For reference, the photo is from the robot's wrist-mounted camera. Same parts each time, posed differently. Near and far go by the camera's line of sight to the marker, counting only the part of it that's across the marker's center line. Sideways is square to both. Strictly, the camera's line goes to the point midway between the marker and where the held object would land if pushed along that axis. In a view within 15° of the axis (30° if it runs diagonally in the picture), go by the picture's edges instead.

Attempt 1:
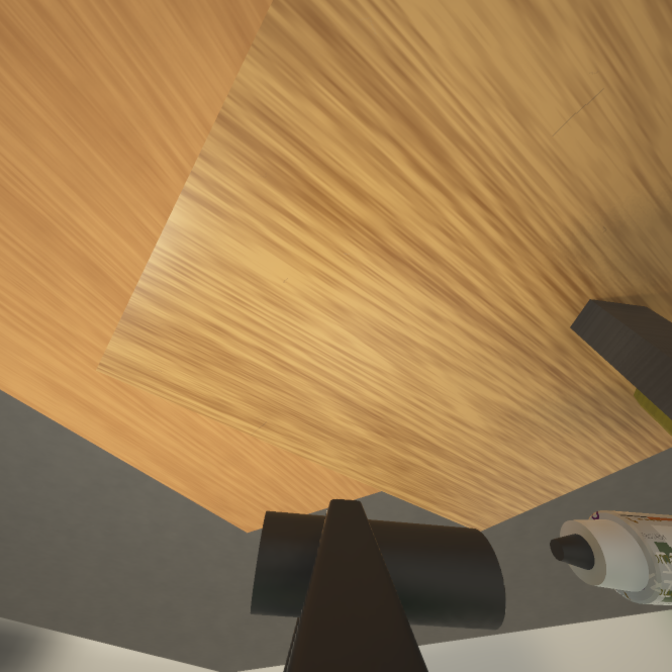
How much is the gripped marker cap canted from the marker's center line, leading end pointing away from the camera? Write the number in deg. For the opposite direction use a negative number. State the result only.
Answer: -1
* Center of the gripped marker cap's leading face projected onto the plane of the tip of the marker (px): (562, 579)
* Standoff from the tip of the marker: 22 mm

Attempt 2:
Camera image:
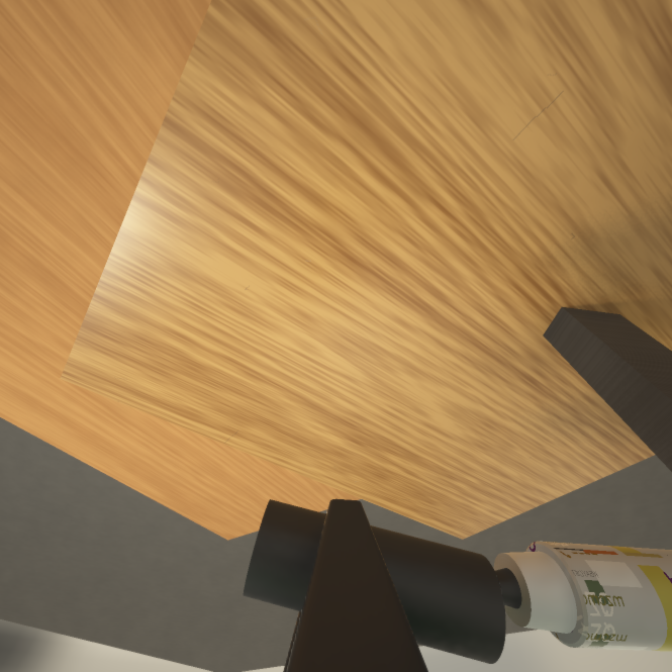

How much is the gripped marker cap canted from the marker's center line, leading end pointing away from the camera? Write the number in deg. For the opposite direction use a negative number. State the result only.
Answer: -1

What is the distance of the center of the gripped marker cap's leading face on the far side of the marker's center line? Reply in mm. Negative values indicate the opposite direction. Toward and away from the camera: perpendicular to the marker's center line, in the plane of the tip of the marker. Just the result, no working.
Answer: -1
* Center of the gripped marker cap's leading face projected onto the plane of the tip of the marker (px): (490, 604)
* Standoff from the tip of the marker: 2 mm

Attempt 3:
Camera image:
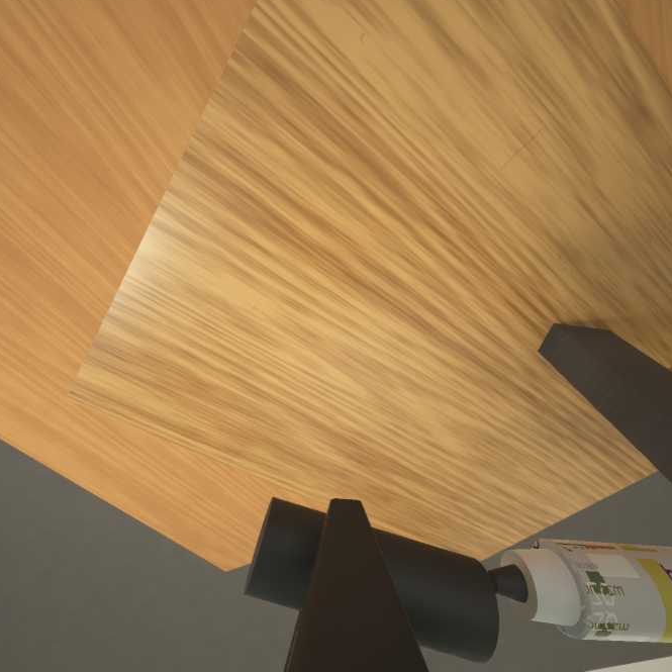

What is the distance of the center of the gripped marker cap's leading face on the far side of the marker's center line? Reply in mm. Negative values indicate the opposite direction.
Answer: 0
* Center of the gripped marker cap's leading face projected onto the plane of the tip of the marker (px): (498, 607)
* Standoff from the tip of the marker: 7 mm

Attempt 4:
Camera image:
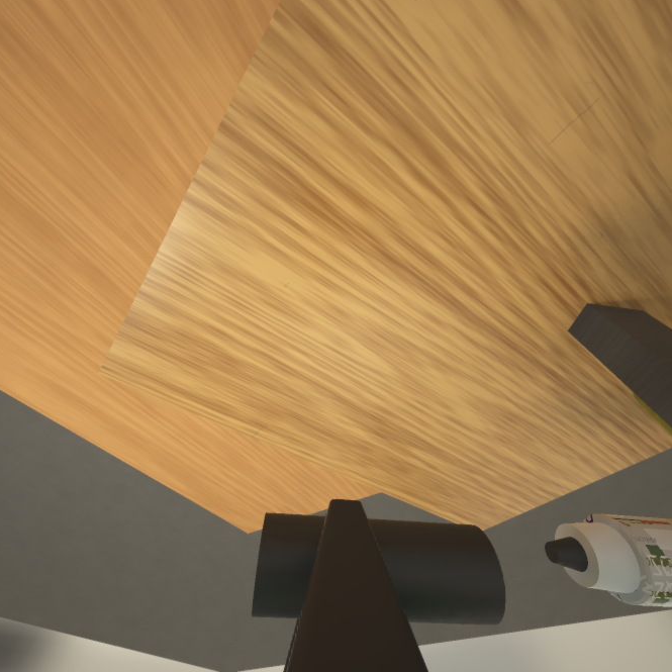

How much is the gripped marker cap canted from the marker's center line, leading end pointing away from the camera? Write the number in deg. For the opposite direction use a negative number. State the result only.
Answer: -1

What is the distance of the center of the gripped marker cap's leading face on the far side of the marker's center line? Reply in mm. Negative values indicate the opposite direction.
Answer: -2
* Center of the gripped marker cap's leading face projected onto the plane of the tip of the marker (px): (563, 575)
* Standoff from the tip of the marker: 23 mm

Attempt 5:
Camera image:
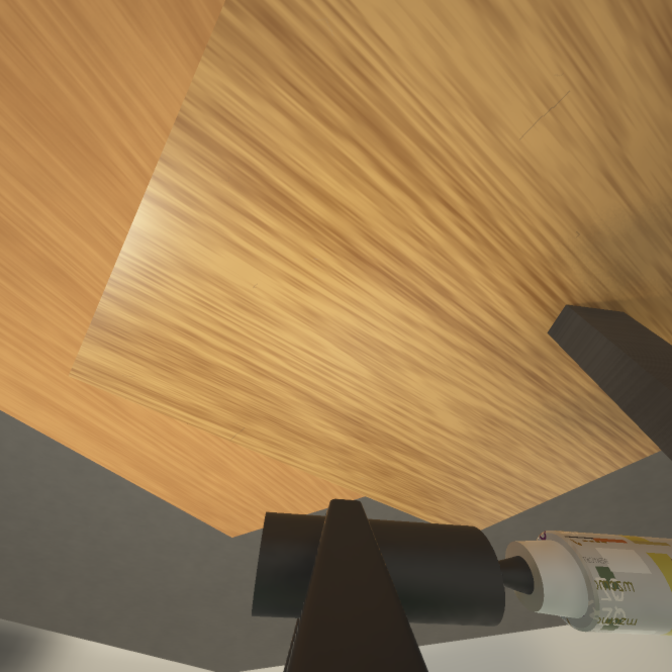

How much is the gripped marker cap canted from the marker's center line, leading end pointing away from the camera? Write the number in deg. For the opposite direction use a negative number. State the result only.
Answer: 0

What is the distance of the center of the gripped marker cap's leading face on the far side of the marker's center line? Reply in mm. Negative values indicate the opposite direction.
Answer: 0
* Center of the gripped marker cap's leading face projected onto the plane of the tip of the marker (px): (497, 573)
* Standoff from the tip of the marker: 4 mm

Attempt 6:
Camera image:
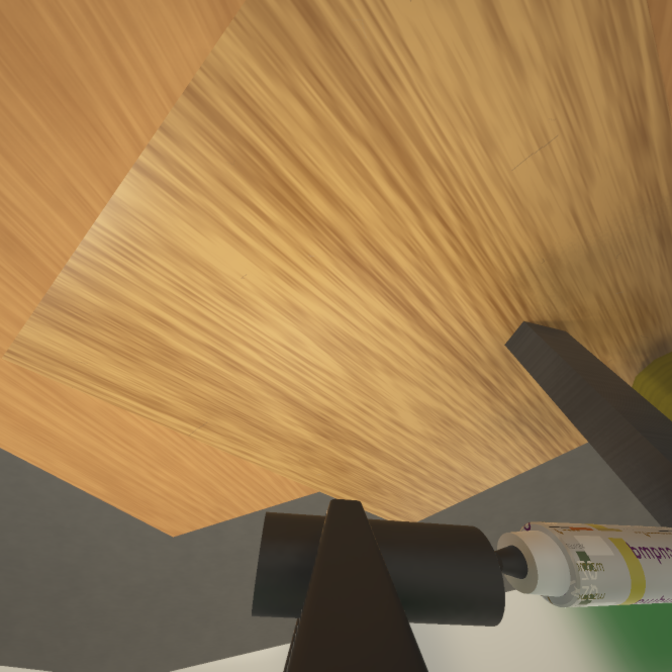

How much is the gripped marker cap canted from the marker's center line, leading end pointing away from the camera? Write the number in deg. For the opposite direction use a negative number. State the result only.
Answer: -11

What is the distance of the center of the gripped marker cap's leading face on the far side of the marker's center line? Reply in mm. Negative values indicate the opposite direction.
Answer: -7
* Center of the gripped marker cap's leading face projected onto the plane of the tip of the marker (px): (518, 571)
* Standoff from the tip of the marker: 12 mm

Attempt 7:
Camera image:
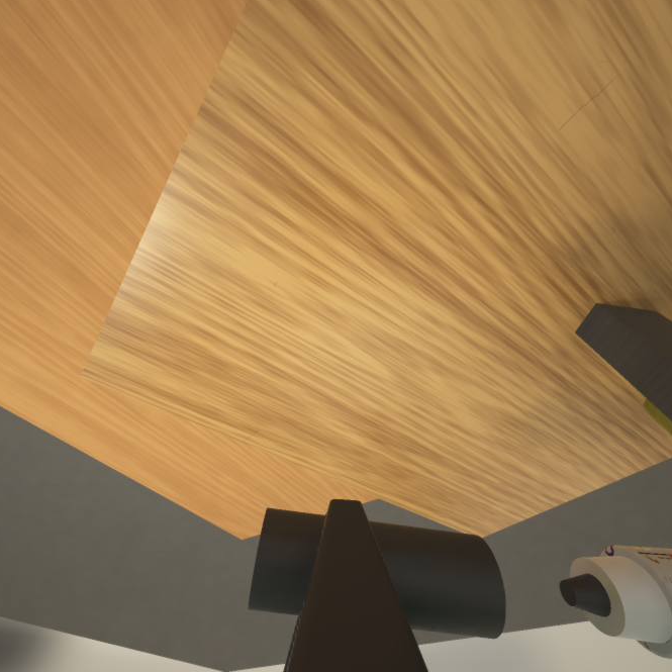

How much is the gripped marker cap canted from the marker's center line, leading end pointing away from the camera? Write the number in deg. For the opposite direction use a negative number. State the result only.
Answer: -1

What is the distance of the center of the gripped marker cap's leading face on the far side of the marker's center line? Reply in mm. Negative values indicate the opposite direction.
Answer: 6
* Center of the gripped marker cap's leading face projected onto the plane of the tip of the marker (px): (548, 586)
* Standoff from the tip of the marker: 18 mm
